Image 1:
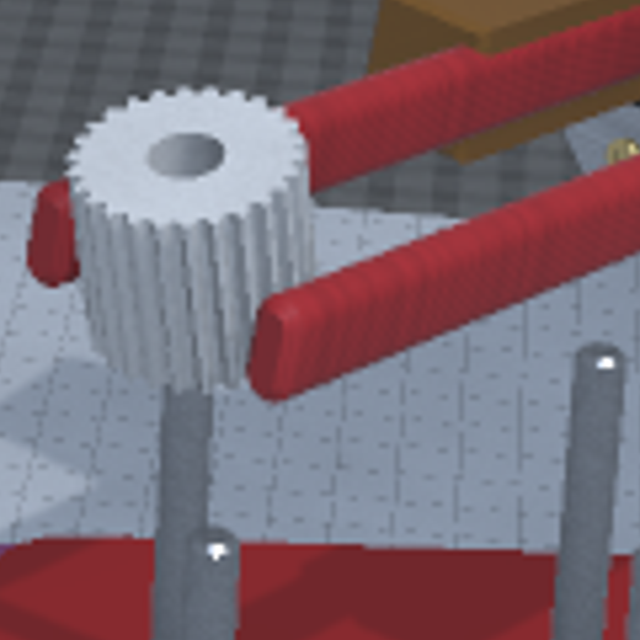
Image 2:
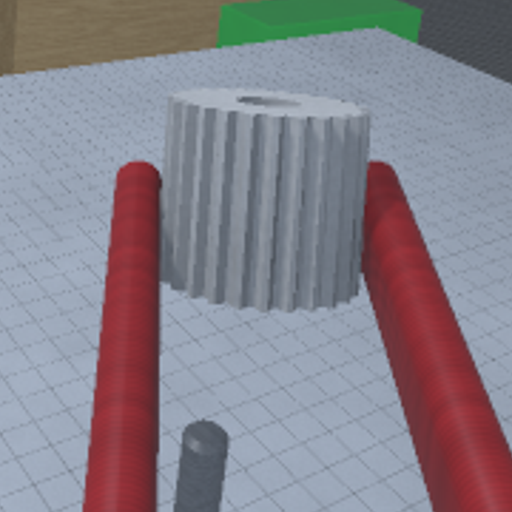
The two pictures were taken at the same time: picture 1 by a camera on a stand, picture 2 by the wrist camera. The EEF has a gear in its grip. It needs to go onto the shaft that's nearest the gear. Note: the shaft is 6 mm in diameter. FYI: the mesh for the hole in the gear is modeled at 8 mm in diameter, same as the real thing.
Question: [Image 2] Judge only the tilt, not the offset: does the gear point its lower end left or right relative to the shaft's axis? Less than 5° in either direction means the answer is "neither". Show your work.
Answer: Lower end at [256, 277]
20 mm back along its center line: [267, 111]
If it were straight, that would be at [277, 123]
The difference has a component of 10.5 px left
At about 8.57 px/mm, that's 10.5 / 8.57 = 1.2 mm
Its upper end leans asin(1.2 / 20) = 3° that way, so its lower end points right
=> neither
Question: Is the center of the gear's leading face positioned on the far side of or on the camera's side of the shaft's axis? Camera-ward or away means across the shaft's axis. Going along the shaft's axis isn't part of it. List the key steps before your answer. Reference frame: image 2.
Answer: Image 2: lower end at [256, 277], shaft at [206, 431]
Image 1: lower end at [204, 320], shaft at [212, 535]
Let g be the gap along the axis, d the offset away from image 2's camera, and s the offset to the right in image 2
s ≈ 3.6 mm
In image 2 it looks 17.6 mm out along the axis: 0.78 g + 0.63 d - 0.01 s = 17.6
In image 1 it looks 22.1 mm out along the axis: 0.88 g - 0.34 d + 0.34 s = 22.1
Solving: g = 23.4 mm, d = -0.9 mm
=> camera's side
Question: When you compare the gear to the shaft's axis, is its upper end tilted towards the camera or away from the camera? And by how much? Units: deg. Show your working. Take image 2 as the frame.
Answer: If it were straight, the gear would be seen about 59° from end-on
It's seen about 73° from end-on
Its upper end leans 73 - 59 = 14° away from the camera, so its lower end points towards the camera
=> 14° away
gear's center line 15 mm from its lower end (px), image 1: [191, 204]
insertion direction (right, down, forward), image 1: [0.00, 0.94, 0.34]
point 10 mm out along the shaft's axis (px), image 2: [215, 363]
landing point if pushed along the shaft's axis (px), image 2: [234, 441]
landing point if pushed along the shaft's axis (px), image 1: [194, 519]
